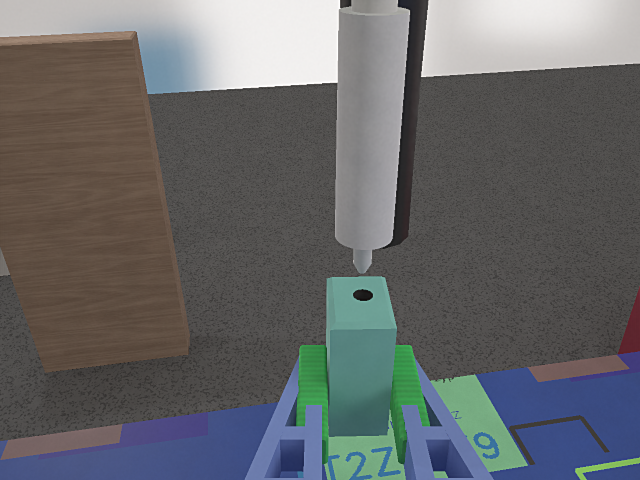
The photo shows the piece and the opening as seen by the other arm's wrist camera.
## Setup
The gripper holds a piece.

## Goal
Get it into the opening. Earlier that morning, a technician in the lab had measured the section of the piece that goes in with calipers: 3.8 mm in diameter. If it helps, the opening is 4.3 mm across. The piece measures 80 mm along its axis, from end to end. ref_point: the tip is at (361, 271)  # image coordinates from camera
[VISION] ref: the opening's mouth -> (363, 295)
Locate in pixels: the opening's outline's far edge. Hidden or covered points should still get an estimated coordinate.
(363, 289)

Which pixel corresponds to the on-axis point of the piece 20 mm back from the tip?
(366, 184)

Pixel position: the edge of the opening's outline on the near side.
(362, 301)

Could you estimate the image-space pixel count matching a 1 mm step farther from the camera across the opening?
2.7

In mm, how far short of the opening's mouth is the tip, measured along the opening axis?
5 mm

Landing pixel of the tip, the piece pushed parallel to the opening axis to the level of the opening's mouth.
(360, 292)

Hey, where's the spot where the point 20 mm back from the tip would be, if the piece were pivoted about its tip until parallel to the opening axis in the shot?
(366, 184)

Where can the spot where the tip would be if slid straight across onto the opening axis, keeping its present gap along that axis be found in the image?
(364, 274)

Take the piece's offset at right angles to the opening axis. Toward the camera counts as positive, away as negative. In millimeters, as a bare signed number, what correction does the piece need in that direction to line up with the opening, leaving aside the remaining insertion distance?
1

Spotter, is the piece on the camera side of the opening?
No

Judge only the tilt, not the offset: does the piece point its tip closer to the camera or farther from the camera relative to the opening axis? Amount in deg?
0°
